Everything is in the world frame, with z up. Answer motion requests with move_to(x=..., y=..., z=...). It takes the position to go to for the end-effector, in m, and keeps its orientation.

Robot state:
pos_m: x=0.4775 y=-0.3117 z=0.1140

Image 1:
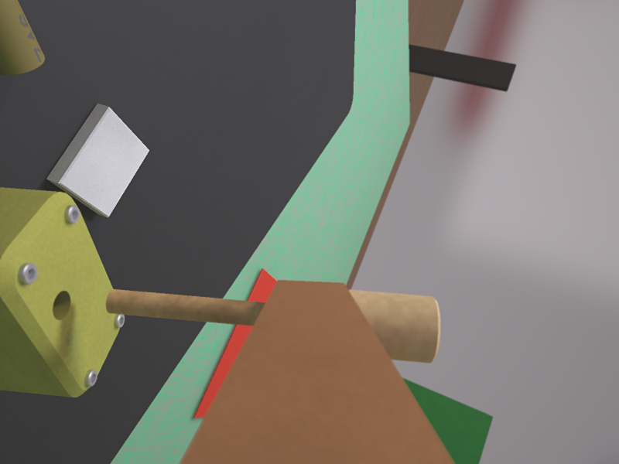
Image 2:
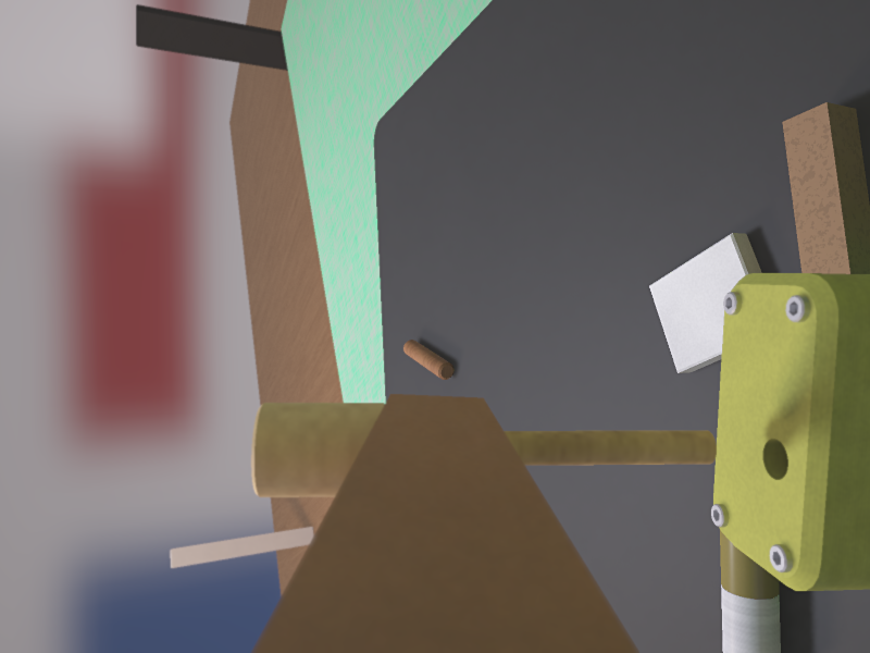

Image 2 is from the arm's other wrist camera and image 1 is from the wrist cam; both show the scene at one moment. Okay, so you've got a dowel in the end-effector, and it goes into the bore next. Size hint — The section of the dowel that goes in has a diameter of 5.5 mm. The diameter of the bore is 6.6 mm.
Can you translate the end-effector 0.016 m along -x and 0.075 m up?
move_to(x=0.4615, y=-0.3117, z=0.1890)
